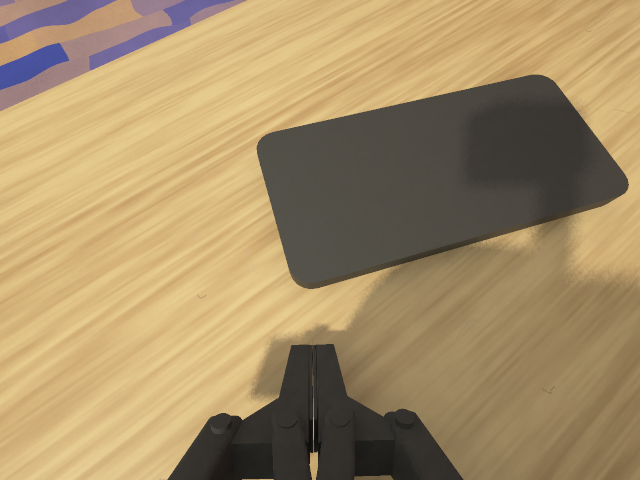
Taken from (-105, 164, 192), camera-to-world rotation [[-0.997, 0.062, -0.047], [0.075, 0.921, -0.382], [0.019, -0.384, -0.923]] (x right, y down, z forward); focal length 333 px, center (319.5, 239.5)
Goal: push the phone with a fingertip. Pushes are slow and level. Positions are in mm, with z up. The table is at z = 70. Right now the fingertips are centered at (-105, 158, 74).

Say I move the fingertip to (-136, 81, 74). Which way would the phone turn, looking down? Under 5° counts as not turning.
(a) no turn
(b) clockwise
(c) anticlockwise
b
